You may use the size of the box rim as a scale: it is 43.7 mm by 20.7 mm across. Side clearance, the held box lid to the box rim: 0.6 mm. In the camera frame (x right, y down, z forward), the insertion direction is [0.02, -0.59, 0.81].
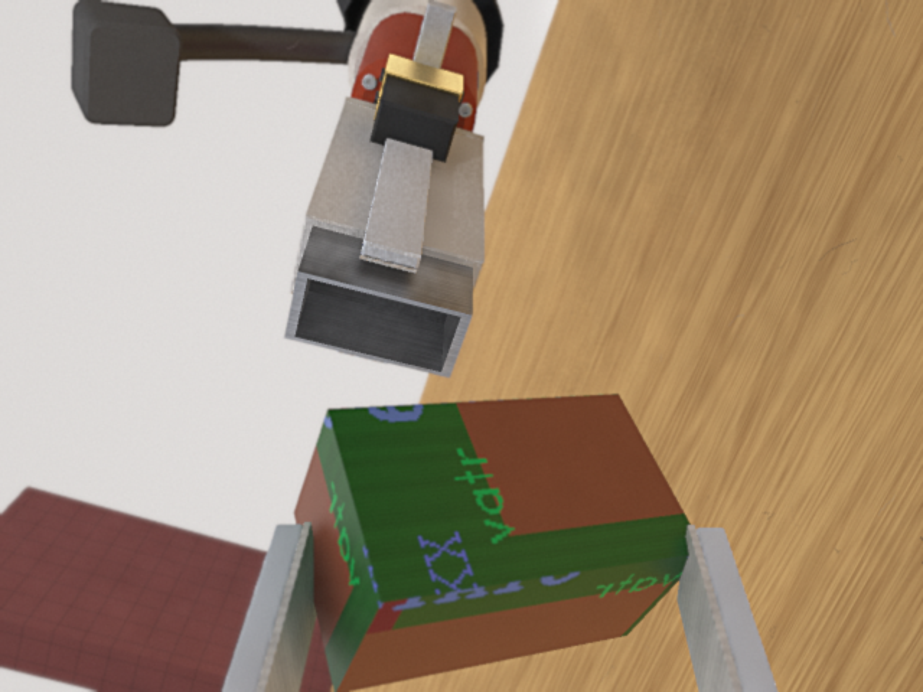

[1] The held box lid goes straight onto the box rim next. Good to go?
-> Not yet. Tilt the held box lid's rear end 21 degrees left and 11 degrees closer to the camera, pivoting on its leading end. Shift the held box lid 0.0182 m left and 0.0320 m farther from the camera. Then push it straight on.
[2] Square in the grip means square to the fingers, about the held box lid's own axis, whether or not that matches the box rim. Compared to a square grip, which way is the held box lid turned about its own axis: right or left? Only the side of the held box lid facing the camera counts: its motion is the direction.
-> Right
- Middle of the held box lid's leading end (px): (458, 450)
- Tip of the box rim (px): (376, 327)
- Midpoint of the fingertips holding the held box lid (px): (497, 560)
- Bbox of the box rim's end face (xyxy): [283, 271, 472, 378]
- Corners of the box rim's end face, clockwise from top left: (297, 271), (472, 315), (449, 378), (283, 338)
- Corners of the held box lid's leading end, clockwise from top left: (326, 406), (617, 392), (557, 483), (292, 510)
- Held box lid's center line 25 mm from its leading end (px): (512, 593)
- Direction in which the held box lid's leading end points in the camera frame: [-0.31, -0.73, 0.61]
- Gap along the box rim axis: 0.0758 m
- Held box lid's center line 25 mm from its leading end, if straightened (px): (454, 578)
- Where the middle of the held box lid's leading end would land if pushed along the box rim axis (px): (465, 222)
